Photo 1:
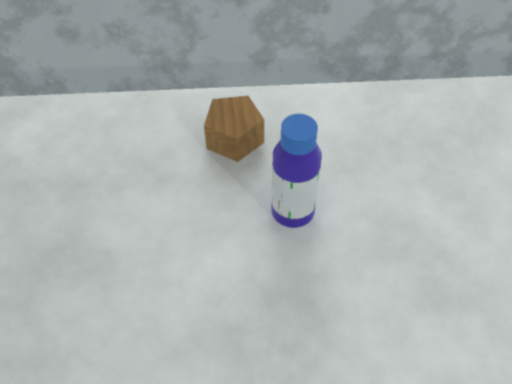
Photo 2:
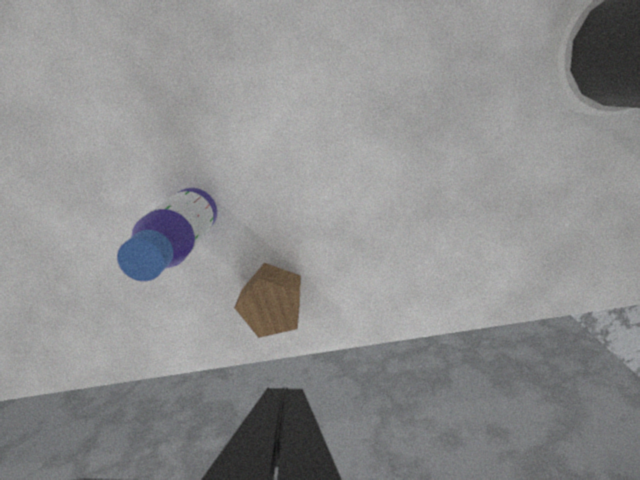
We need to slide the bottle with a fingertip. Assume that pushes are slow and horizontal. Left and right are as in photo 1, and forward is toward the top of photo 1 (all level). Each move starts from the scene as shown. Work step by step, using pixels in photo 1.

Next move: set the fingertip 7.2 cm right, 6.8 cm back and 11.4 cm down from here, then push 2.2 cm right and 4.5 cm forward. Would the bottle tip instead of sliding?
Center of mass: (295, 176)
Path: (272, 183) to (299, 137)
The push is 9.6 cm up, and the edge of the base is 2.0 cm past the center of mass.
Tipping takes table friction over about 0.2, and most tables have more.
Answer: Yes

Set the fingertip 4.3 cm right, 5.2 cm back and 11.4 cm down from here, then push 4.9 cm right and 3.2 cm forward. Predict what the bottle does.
Center of mass: (295, 176)
Path: (233, 165) to (297, 132)
The push is 9.7 cm up, and the edge of the base is 2.0 cm past the center of mass.
Tipping takes table friction over about 0.2, and most tables have more.
Answer: It starts to tip over.
